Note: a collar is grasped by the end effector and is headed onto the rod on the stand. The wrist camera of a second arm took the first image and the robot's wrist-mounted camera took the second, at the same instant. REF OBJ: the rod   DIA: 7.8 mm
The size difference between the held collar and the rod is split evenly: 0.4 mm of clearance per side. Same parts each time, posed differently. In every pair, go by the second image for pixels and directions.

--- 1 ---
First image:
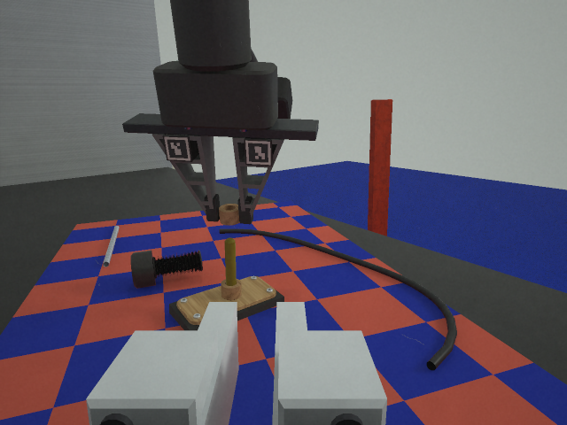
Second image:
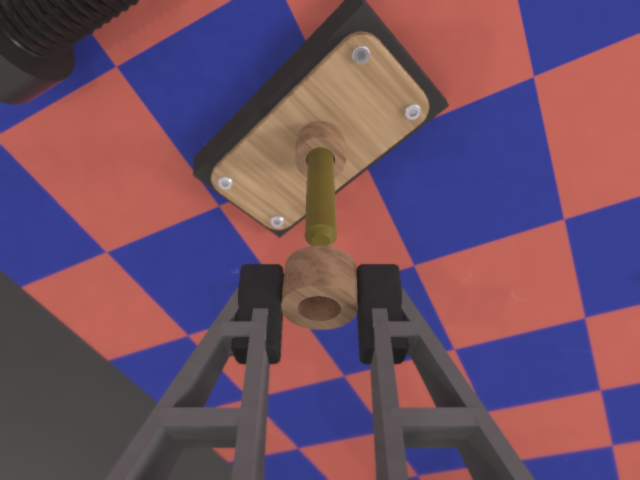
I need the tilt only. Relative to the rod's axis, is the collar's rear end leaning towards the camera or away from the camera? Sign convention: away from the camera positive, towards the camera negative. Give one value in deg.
5
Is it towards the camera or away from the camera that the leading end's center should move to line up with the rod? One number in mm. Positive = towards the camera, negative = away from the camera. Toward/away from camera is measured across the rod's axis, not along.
-3
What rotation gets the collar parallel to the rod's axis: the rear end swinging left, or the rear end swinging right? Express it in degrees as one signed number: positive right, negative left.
2
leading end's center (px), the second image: [320, 268]
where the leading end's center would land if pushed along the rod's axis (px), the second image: [320, 230]

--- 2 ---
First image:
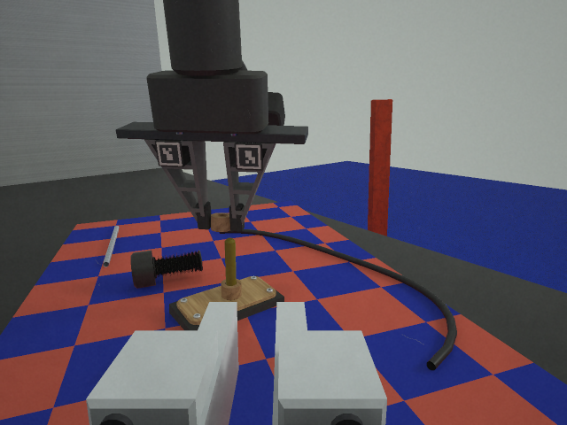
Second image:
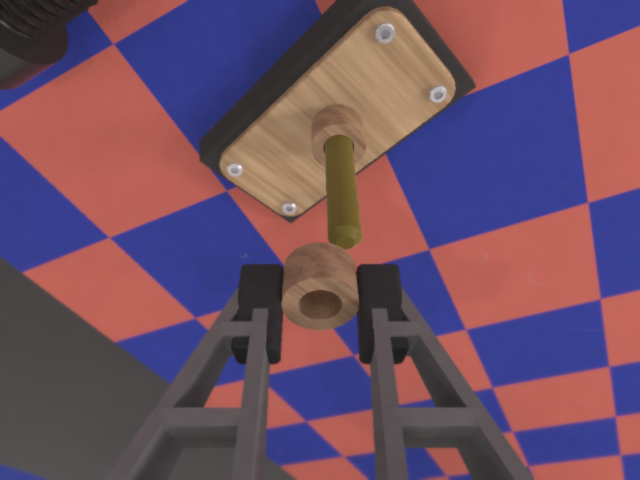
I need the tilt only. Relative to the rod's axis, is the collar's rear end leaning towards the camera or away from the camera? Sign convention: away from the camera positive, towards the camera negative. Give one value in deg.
-7
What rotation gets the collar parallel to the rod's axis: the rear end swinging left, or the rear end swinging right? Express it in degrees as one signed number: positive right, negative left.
0
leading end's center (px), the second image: [319, 268]
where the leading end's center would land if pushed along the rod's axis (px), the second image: [319, 243]

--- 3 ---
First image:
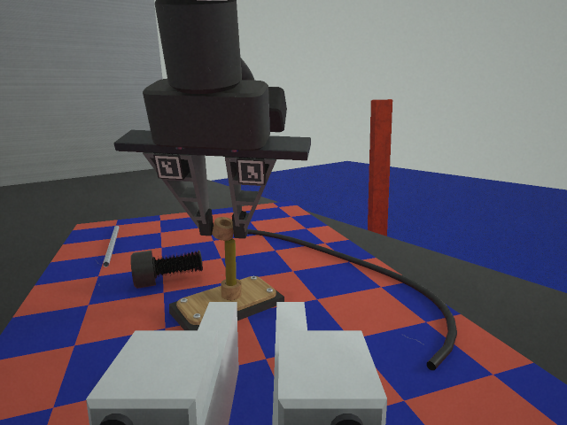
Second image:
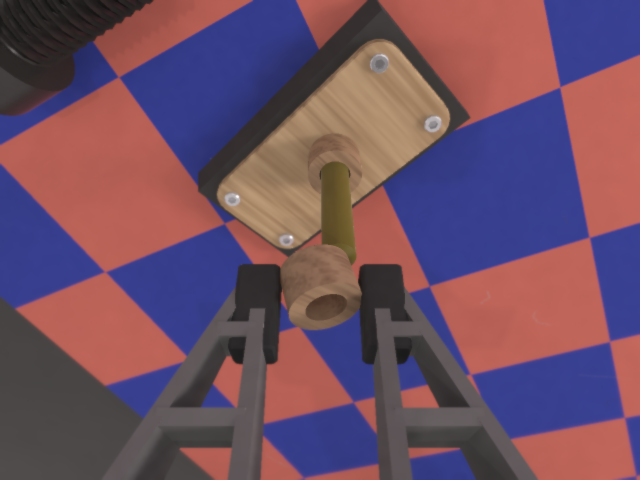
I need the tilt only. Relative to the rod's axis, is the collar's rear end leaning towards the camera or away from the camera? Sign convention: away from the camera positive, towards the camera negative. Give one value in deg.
7
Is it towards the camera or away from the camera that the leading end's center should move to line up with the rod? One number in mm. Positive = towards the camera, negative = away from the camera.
-1
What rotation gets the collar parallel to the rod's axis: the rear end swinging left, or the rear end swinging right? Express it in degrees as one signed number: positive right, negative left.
-14
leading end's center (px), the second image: [314, 268]
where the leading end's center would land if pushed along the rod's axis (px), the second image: [314, 260]
